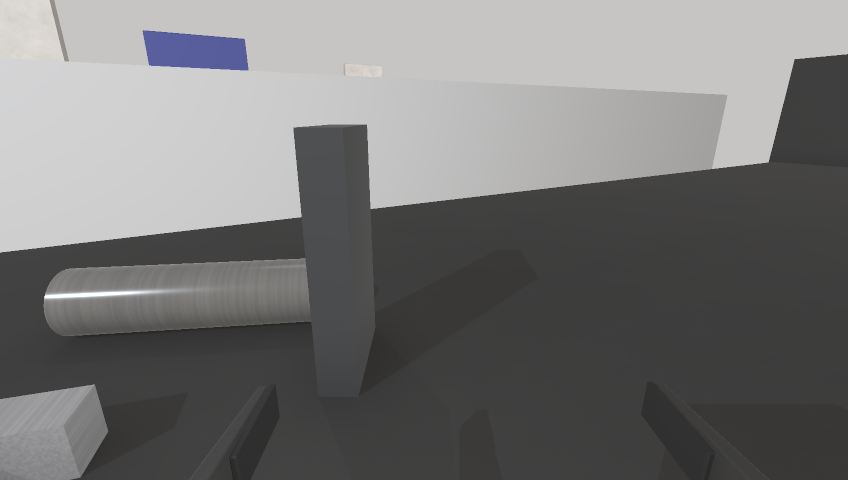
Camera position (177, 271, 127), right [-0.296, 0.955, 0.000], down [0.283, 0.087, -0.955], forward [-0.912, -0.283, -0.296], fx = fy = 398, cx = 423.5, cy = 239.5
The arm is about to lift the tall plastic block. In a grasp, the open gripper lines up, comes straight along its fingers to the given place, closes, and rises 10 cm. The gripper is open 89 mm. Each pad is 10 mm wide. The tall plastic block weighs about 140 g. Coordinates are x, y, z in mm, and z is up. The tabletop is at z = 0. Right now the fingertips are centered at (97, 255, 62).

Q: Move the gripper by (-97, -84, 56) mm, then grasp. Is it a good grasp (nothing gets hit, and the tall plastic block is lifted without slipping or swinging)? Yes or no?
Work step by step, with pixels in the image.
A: Open fingertips: (244, 137) and (429, 137)
Their height above the table: 118 mm
Way in: clear.
The fingers overlap it by 40 mm from their tips.
Width at the pads: 19 mm
Once gripped, the pads press on it head-on.
Weight: about 140 g
Center of mass: (344, 251)
The pads can hold that.
Answer: Yes

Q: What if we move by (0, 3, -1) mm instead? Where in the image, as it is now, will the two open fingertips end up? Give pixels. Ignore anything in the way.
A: (290, 407) and (657, 404)

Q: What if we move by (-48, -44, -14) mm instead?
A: (264, 327) and (489, 326)
